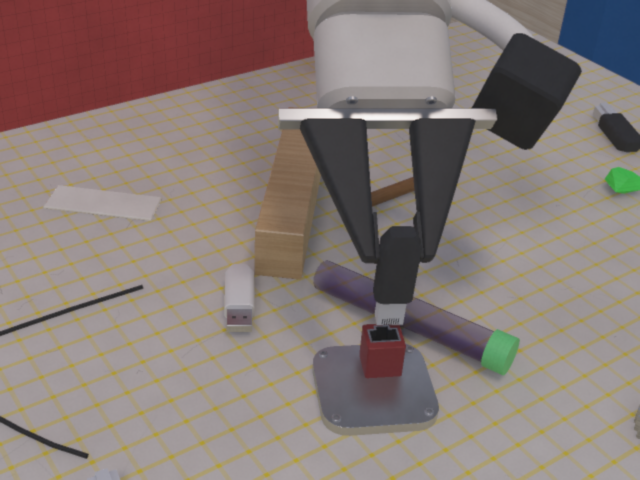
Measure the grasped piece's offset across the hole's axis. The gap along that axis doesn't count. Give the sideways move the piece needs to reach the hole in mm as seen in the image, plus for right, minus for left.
-1.2 mm
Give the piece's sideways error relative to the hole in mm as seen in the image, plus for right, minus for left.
+1.2 mm
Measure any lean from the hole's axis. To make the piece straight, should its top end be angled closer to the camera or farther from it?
It should be angled farther from the camera.
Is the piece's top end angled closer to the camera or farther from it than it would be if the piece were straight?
It's angled closer to the camera.
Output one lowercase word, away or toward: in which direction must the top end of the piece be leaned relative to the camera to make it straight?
away
